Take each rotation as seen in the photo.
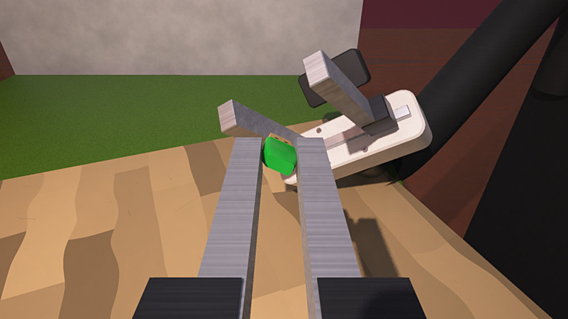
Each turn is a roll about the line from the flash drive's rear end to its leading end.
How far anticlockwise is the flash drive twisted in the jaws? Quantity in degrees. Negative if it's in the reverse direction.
-25.0

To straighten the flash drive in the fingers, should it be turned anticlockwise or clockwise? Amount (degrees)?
Anticlockwise, 25.0°
